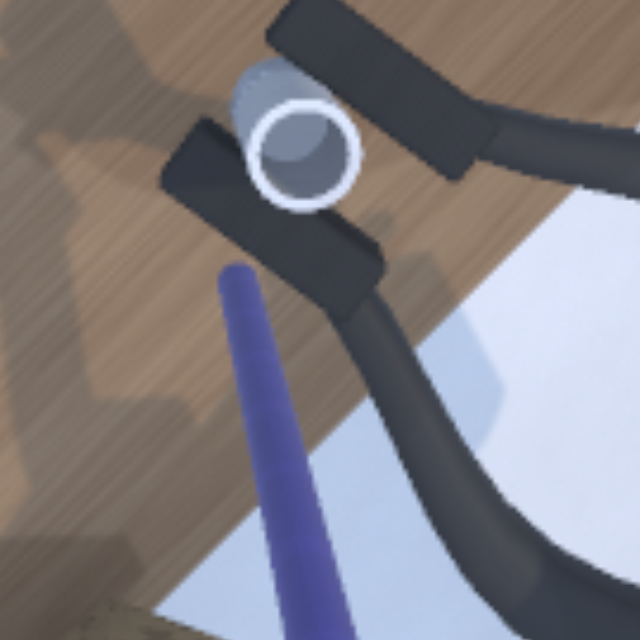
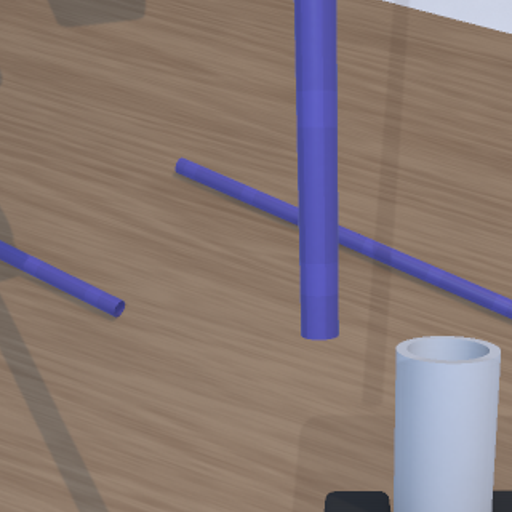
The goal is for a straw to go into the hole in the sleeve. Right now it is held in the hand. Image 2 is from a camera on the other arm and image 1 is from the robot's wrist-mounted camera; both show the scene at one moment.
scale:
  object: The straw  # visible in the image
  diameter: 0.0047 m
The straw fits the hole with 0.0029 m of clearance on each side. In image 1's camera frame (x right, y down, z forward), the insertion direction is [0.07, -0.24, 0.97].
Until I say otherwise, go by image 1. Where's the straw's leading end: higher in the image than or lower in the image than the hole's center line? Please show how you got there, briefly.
Tip at [237, 282], hole at [304, 155]
Gap along the axis ≈ 2.6 mm
Pushed straight in, it lands at [236, 277]
Its miss has a component of 123.3 px down in the image
Scale that way ≈ 8.35 px/mm
Offset = 123.3 / 8.35 = 14.8 mm
Answer: Lower
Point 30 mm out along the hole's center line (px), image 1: [326, 197]
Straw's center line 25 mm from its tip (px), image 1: [248, 329]
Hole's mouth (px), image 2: [447, 348]
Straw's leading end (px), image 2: [319, 335]
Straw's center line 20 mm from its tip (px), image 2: [317, 170]
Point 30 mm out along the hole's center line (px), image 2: [457, 102]
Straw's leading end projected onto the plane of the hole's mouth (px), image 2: [320, 354]
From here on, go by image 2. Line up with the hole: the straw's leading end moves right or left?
Right
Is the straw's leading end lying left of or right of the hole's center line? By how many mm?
16.2 mm left
